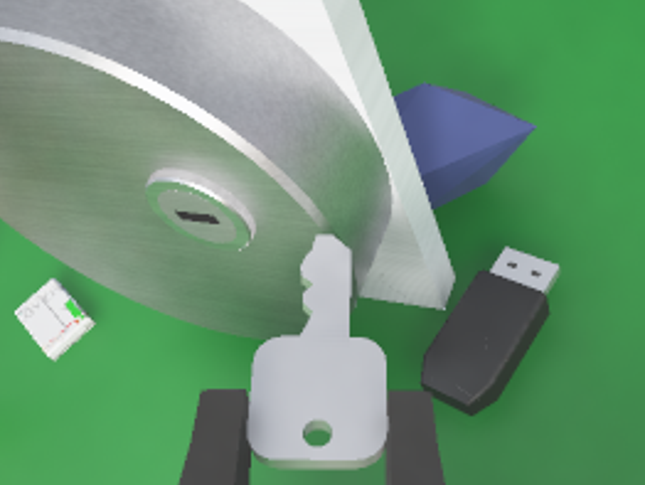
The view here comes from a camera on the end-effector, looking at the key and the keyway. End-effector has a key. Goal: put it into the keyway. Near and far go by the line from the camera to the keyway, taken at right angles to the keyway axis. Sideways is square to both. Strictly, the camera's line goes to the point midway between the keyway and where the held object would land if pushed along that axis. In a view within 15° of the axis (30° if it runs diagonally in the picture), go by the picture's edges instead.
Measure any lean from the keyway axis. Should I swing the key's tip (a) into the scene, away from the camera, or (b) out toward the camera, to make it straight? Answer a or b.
b
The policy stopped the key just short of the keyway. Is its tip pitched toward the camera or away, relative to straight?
Its tip is pitched away from the camera.
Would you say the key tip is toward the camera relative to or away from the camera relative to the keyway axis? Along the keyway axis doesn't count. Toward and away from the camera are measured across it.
toward
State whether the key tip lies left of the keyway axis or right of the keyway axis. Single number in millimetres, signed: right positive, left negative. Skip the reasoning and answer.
19.8
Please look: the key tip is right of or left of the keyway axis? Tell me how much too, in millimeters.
right, 19.8 mm
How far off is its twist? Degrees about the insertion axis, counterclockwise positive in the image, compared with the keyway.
-19
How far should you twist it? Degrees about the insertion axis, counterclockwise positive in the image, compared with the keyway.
+19
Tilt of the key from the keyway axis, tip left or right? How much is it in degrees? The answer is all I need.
left, 16°
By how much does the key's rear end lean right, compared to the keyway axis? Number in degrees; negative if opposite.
16
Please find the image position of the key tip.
(324, 239)
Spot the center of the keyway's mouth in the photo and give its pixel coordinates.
(197, 217)
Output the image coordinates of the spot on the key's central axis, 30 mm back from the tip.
(318, 412)
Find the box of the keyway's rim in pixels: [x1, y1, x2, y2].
[174, 210, 221, 224]
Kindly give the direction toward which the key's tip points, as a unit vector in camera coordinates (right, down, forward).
[-0.02, -0.87, 0.50]
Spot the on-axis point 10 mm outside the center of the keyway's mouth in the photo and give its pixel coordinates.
(171, 265)
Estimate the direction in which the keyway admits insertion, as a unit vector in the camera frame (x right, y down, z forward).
[0.33, -0.86, 0.39]
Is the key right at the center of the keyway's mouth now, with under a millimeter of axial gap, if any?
yes
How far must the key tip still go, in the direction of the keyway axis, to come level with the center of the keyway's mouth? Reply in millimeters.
0.7 mm
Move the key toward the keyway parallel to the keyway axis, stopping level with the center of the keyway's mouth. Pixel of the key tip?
(326, 235)
